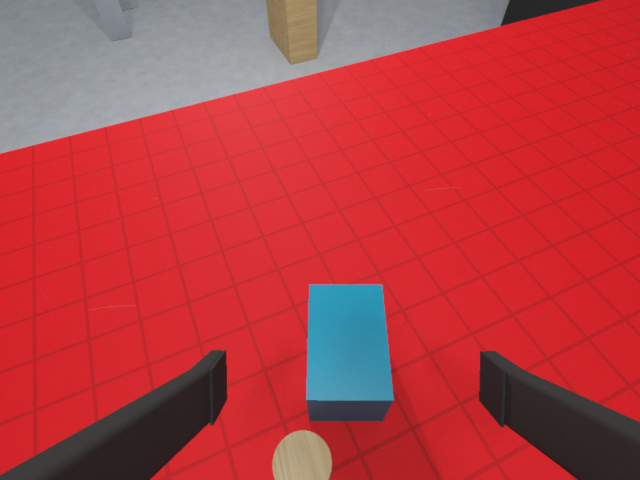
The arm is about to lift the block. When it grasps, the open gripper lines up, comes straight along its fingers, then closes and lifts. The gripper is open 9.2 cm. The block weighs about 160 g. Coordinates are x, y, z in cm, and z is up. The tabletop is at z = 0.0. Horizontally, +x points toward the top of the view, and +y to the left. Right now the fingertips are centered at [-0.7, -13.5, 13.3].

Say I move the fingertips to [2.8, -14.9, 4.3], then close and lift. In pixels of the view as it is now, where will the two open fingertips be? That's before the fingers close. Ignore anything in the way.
[288, 363] and [441, 364]

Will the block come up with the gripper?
Yes

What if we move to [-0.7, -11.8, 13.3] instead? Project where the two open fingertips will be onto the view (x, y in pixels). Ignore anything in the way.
[180, 375] and [432, 376]

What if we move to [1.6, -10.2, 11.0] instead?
[171, 338] and [376, 339]

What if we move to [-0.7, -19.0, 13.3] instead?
[376, 374] and [630, 375]

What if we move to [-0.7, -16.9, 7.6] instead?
[321, 411] and [512, 412]
